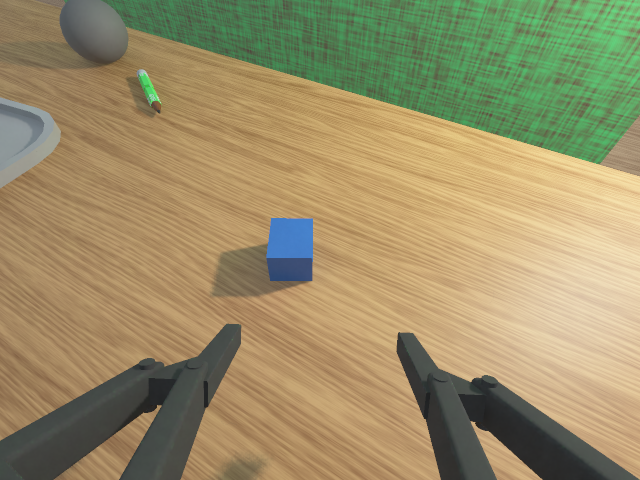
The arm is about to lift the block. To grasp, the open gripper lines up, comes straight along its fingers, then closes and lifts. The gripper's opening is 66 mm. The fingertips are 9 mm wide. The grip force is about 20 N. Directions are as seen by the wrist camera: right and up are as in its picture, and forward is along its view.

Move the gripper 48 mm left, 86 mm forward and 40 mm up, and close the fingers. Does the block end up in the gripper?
No
